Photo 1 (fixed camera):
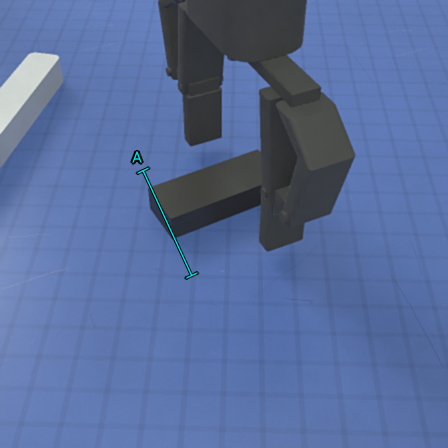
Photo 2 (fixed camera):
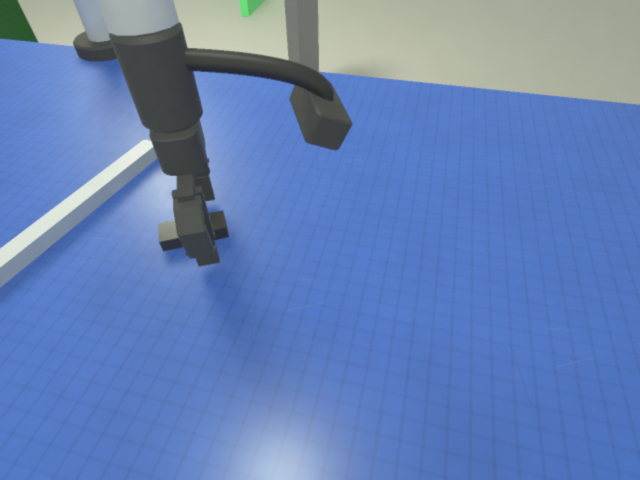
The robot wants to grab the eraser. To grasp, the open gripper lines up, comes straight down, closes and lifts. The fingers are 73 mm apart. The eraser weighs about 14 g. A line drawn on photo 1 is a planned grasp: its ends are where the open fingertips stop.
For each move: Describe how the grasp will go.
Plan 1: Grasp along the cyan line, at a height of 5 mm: It's held firmly, and lifts cleanly.
